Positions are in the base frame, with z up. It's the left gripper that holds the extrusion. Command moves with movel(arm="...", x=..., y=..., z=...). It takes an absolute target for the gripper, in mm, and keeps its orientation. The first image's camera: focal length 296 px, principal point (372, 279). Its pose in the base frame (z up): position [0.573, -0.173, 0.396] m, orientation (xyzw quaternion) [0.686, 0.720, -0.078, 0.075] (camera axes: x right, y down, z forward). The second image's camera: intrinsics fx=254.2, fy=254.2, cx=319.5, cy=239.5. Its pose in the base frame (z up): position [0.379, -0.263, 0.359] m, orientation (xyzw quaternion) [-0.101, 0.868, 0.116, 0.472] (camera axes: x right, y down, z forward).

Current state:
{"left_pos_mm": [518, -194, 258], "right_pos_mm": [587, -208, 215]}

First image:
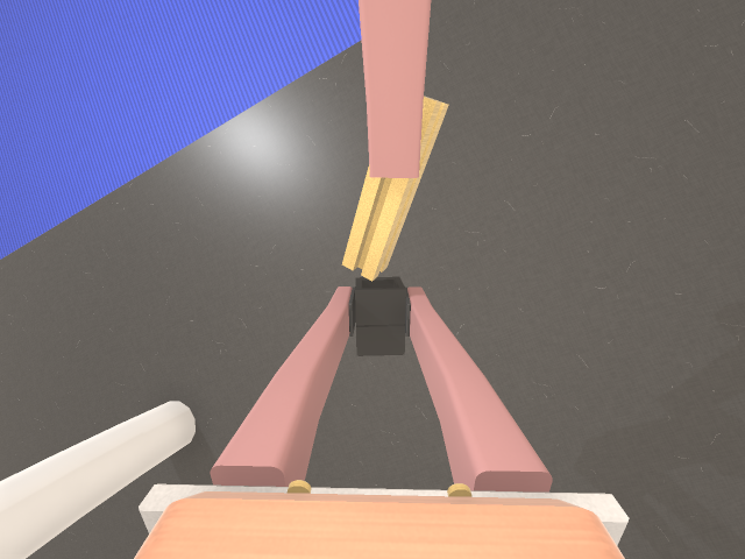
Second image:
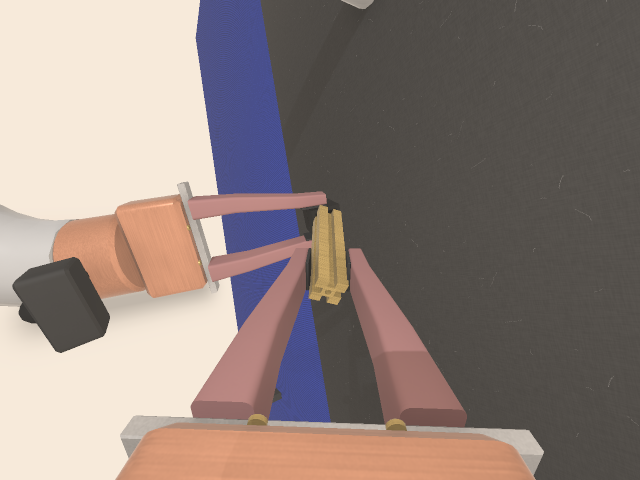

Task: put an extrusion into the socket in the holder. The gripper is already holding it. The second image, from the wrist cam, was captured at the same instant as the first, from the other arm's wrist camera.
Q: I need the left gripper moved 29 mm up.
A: movel(arm="left", x=518, y=-194, z=287)
